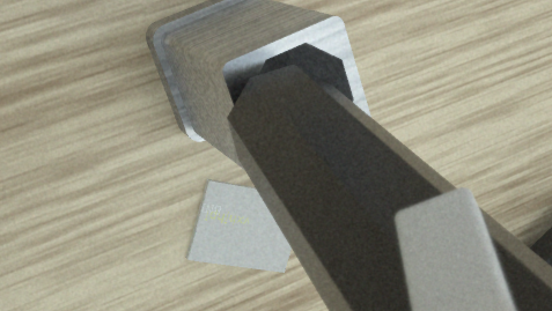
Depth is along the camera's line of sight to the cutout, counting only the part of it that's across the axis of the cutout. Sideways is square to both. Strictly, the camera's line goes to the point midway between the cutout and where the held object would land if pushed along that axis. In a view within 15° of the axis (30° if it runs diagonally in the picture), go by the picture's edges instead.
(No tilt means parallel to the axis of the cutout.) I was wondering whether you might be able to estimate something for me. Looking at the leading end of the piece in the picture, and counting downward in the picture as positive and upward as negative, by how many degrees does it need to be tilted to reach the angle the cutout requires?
+7°
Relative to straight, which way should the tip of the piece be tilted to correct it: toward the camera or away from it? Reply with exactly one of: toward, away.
toward
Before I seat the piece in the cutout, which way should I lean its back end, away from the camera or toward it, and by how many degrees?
Away from the camera, by 7 degrees.
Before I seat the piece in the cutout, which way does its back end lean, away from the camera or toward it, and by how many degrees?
Toward the camera, by 7 degrees.
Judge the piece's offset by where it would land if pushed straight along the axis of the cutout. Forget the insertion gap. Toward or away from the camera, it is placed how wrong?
Too much toward the camera
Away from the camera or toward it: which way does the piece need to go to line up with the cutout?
away
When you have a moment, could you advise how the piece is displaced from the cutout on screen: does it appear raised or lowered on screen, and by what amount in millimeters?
Lowered, 5.7 mm
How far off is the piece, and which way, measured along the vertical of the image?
5.7 mm toward the bottom
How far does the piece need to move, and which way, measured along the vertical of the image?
5.7 mm toward the top
